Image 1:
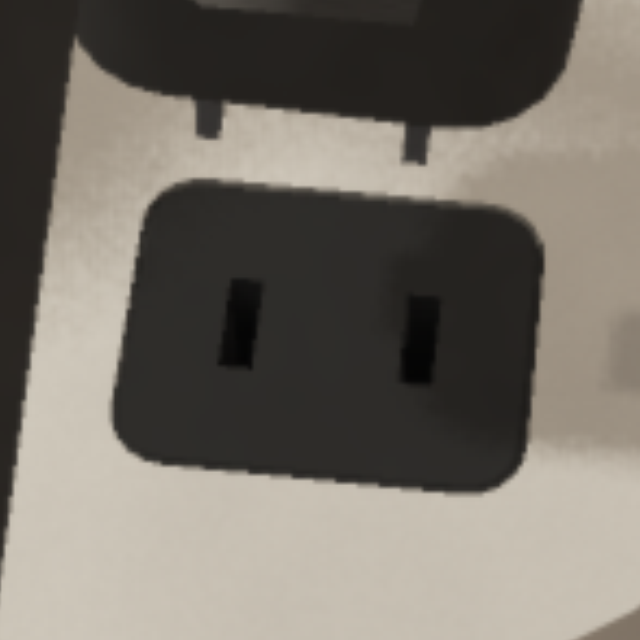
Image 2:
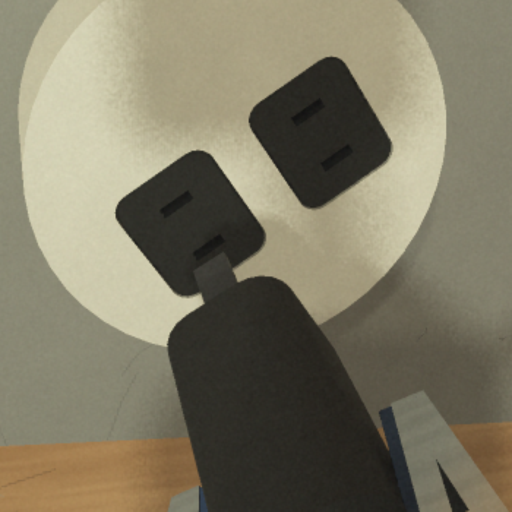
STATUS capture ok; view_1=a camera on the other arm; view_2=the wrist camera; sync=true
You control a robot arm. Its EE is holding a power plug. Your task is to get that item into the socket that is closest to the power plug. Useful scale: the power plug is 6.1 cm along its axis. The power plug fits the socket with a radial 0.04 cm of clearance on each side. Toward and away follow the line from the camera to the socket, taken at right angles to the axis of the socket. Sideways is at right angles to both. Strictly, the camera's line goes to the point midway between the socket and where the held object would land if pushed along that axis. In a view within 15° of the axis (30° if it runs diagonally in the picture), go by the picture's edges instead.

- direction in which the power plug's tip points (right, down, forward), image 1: [-0.02, 0.37, 0.93]
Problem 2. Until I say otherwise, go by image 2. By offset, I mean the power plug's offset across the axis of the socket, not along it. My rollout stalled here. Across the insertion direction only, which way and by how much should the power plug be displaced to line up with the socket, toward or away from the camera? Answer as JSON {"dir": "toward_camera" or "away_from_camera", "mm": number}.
{"dir": "away_from_camera", "mm": 0.9}
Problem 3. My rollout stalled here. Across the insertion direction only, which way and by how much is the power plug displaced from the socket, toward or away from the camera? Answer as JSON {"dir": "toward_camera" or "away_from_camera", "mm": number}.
{"dir": "toward_camera", "mm": 0.9}
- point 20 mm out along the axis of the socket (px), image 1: (327, 178)
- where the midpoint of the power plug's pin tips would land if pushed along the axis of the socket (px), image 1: (320, 318)
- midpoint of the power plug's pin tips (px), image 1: (316, 109)
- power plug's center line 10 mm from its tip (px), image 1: (322, 23)
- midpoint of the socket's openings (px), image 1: (330, 331)
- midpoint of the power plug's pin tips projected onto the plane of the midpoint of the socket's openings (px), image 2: (194, 220)
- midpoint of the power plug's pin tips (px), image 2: (227, 286)
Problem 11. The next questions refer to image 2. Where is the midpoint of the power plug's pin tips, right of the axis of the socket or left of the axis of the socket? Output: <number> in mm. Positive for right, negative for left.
0.9
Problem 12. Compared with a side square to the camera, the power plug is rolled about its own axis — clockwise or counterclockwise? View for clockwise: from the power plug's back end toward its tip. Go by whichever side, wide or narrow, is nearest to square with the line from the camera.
counterclockwise
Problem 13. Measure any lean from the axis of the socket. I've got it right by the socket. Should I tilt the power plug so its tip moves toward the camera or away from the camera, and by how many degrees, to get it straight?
Tip away from the camera, 4°
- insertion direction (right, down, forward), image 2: [-0.21, -0.30, 0.93]
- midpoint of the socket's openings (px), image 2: (192, 226)
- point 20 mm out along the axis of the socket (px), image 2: (216, 275)
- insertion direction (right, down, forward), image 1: [0.03, 0.44, 0.90]
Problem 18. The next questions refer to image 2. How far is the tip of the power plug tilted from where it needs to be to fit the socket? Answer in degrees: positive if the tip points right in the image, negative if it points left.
+3°
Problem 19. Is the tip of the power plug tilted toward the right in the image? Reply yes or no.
yes
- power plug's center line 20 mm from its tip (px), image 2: (258, 362)
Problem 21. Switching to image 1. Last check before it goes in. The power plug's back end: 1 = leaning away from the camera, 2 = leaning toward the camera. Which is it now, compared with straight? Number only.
2
